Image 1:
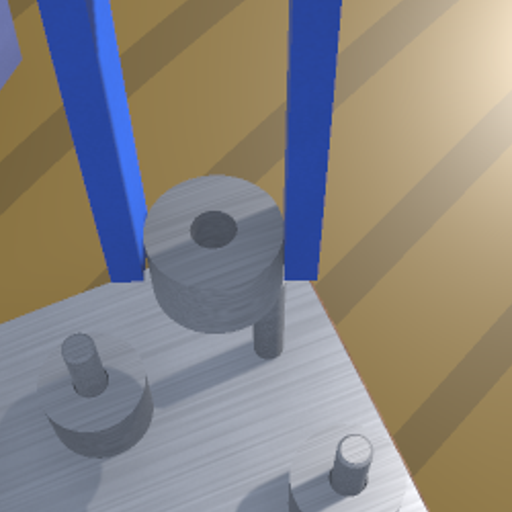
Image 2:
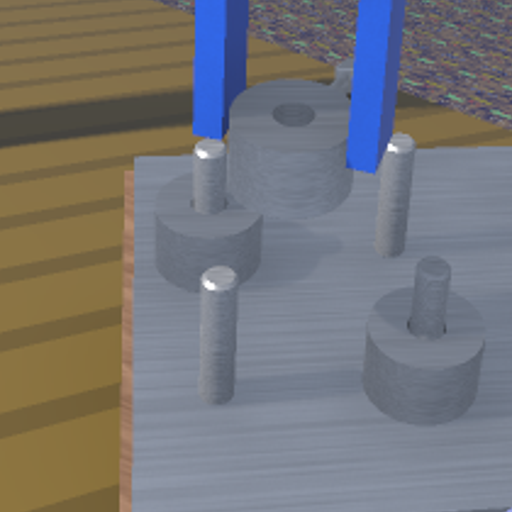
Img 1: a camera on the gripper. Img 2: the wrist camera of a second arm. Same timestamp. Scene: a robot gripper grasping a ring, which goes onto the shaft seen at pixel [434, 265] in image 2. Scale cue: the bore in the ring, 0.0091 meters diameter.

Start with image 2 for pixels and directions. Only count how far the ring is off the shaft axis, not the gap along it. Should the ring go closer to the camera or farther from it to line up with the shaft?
Closer

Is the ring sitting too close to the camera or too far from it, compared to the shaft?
Too far

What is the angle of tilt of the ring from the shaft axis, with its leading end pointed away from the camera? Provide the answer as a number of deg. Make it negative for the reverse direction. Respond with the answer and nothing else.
0
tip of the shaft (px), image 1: (77, 346)
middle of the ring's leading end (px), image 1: (217, 278)
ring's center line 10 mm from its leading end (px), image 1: (215, 251)
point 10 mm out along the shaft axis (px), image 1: (68, 325)
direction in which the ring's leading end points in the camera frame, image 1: [0.00, 0.37, 0.93]
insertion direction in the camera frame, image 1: [0.00, 0.37, 0.93]
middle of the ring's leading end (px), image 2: (290, 180)
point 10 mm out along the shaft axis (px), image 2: (438, 230)
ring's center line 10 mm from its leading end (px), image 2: (292, 143)
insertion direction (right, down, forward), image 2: [-0.09, 0.88, 0.47]
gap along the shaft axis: 19.2 mm
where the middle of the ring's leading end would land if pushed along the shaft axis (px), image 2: (286, 249)
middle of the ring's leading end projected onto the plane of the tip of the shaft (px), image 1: (221, 323)
